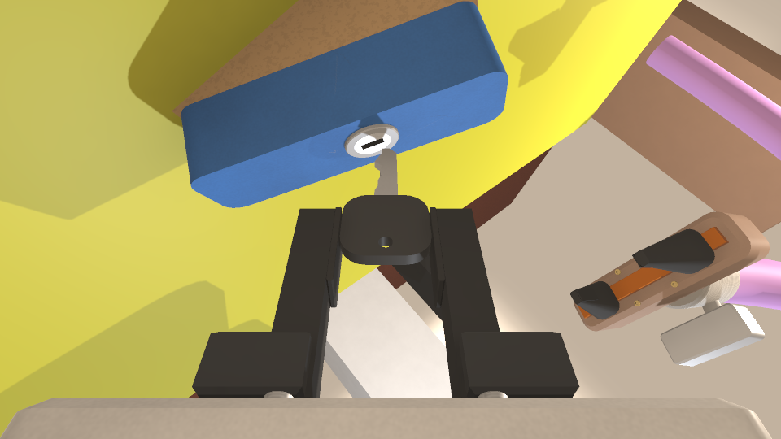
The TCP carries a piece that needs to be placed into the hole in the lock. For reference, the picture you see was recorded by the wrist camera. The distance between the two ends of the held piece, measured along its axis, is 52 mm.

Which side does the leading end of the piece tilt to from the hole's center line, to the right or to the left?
Right
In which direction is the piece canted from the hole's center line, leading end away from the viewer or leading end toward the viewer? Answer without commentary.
Away
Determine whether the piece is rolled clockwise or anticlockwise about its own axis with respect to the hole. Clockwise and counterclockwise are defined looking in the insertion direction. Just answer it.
Clockwise
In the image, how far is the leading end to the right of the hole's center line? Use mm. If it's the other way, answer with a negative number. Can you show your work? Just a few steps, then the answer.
Leading end at [385, 151], hole at [372, 143]
Gap along the axis ≈ 4.0 mm
Pushed straight in, it lands at [382, 141]
Its miss has a component of 10.3 px to the right
Scale that way ≈ 2.81 px/mm
Offset = 10.3 / 2.81 = 3.7 mm
Answer: 3.7
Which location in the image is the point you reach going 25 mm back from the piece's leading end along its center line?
[385, 195]
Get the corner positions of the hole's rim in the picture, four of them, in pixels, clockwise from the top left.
[360, 145], [382, 137], [384, 141], [362, 149]
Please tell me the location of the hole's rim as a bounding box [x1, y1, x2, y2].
[360, 137, 384, 149]
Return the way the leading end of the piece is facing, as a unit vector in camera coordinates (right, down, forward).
[0.00, -0.67, 0.74]
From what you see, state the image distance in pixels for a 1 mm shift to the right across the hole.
2.8
